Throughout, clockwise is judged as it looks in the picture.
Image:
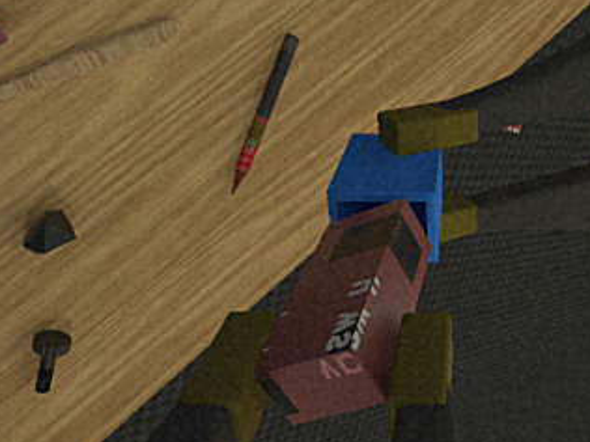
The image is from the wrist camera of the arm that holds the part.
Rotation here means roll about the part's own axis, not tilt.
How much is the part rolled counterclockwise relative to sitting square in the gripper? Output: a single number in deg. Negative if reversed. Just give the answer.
23
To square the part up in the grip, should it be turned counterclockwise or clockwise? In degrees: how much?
Clockwise, 23°
